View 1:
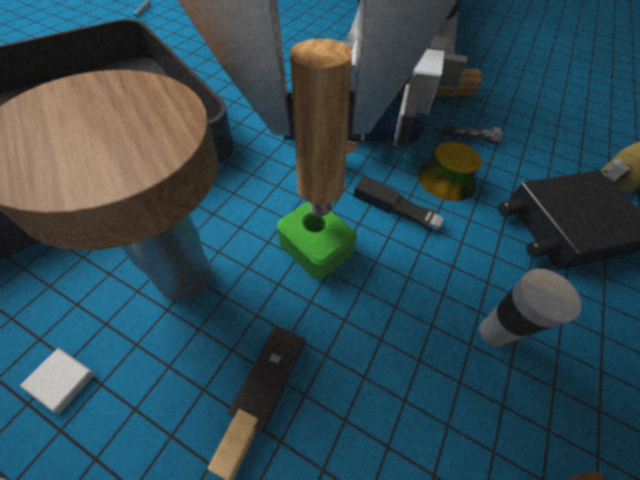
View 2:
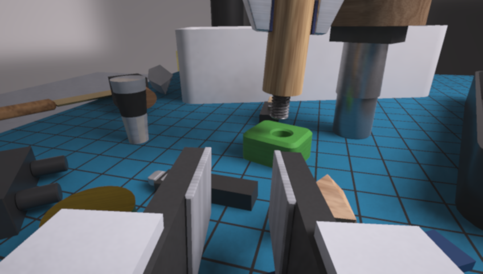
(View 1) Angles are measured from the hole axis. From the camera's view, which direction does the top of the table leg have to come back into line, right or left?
Right
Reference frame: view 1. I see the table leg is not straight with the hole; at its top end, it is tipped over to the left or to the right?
It is tipped to the left.
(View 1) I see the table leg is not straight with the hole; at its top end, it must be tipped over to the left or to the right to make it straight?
It must be tipped to the right.
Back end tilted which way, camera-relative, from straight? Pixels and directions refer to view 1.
Away from the camera.
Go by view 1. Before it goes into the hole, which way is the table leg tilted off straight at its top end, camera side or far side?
Far side
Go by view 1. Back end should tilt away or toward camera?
toward
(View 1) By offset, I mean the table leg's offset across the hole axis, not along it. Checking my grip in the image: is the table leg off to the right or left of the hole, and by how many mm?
Right, 2.2 mm
